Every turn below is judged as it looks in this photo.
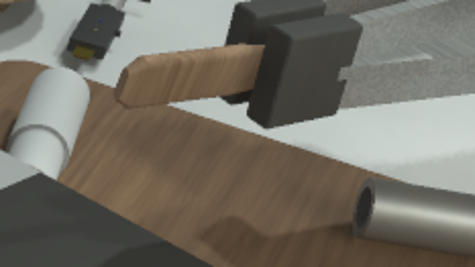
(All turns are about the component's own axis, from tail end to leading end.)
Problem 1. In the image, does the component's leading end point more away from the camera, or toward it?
Toward
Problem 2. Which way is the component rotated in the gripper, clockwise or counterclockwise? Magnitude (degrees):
Clockwise, 8°
